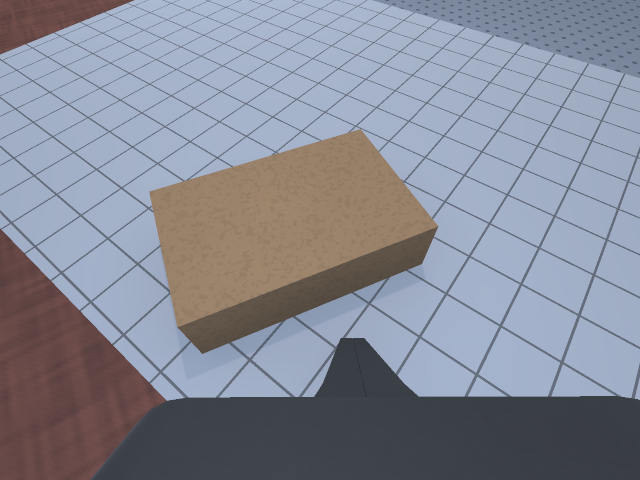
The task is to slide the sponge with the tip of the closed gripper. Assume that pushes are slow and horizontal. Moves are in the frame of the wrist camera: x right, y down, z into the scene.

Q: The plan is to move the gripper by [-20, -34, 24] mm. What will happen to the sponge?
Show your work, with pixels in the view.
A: The push goes from [352, 347] to [300, 251].
In the view, it goes mostly up.
The center of mass is at [290, 229]. Projected to the push's height, it's at [291, 239].
The push's line passes through the center of mass.
Pushing up, through the center of mass, slides it with almost no turn.
Answer: It slides along with almost no turn.

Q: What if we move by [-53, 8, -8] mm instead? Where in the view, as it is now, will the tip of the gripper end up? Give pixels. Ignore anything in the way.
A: [196, 378]

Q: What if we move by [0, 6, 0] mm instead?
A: [352, 364]

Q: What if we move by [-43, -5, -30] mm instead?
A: [203, 363]
